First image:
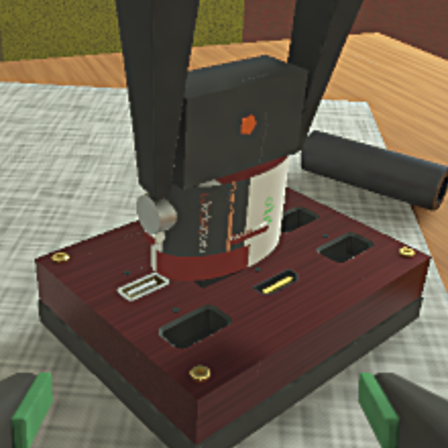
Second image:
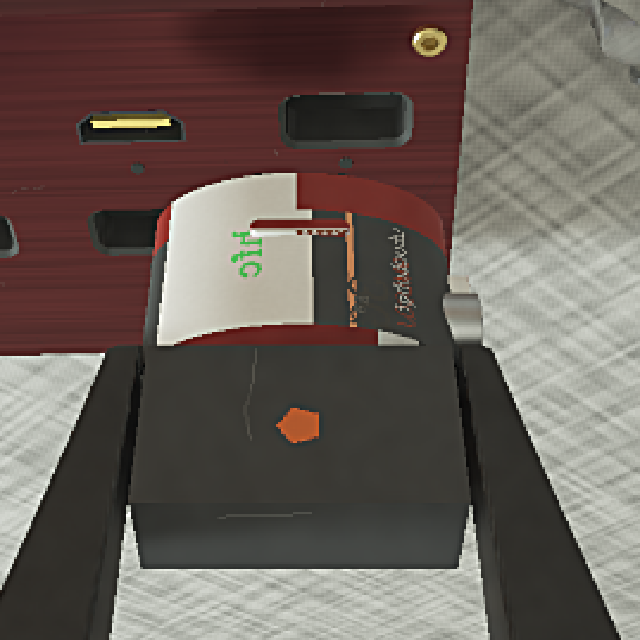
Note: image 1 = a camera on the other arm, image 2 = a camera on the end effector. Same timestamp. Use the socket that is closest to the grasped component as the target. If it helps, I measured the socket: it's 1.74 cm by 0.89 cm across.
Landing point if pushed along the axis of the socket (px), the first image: (214, 315)
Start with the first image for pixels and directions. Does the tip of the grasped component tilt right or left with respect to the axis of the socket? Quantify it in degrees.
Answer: Left, 1°
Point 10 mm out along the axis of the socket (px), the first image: (196, 294)
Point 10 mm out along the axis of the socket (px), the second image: (347, 170)
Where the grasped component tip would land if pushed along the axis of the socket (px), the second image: (299, 124)
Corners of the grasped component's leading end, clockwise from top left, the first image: (187, 276), (228, 258), (244, 270), (202, 288)
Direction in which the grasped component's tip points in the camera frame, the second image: [0.00, -0.70, 0.72]
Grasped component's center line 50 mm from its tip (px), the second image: (299, 519)
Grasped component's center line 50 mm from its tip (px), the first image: (229, 83)
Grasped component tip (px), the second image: (299, 190)
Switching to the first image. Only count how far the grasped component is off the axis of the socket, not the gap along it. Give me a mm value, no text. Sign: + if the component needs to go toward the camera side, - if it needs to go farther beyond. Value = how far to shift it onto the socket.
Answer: 4.7
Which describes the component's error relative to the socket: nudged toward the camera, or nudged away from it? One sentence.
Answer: It's nudged away from the camera.
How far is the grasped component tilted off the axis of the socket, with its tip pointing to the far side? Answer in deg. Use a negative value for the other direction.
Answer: 1
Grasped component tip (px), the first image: (216, 273)
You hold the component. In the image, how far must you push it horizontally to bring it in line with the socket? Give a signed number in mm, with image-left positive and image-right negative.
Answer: +4.7 mm
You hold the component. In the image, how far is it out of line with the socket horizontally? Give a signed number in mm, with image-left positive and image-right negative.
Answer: -4.7 mm
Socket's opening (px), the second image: (345, 121)
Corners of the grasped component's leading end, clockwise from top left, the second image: (248, 173), (351, 173), (350, 206), (249, 206)
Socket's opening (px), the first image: (195, 325)
